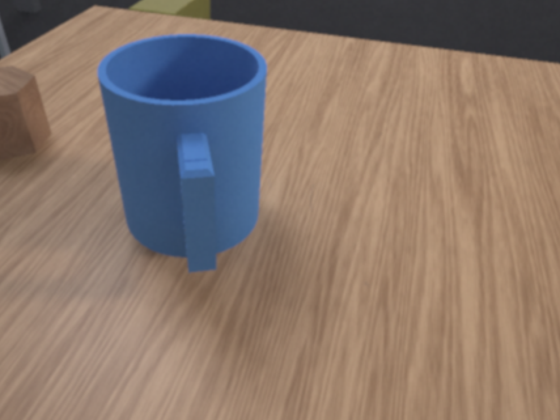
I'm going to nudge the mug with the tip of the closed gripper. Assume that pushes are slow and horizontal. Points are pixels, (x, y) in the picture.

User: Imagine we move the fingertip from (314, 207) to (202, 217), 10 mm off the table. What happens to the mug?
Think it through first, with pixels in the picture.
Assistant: In the picture, it goes mostly left.
The center of mass is at (190, 163). Projected to the push's height, it's at (192, 202).
The push's line passes below the center of mass.
Pushing left, below the center of mass, turns it clockwise.
Answer: It slides, and turns clockwise by about 15° (seen from above).
